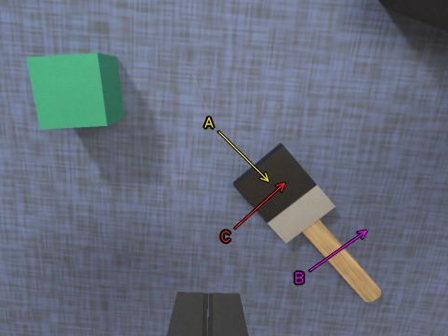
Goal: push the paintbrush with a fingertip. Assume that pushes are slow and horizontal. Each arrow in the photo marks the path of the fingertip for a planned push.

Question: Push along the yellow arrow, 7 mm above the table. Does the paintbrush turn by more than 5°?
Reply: No
